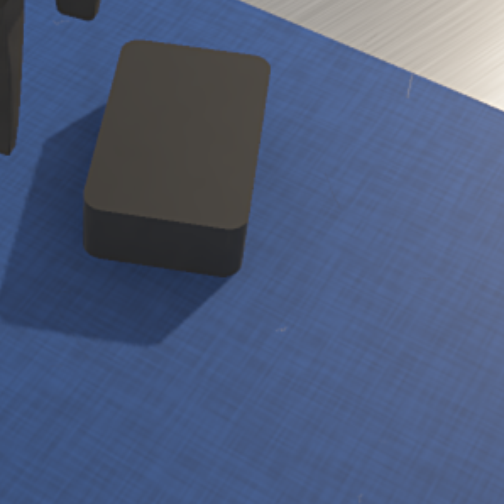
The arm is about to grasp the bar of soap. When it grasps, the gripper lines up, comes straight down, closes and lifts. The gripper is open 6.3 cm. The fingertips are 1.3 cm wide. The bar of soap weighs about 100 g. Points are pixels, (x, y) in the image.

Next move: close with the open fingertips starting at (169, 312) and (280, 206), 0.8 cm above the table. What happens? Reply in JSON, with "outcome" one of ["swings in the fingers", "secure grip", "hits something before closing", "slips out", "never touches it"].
{"outcome": "slips out"}
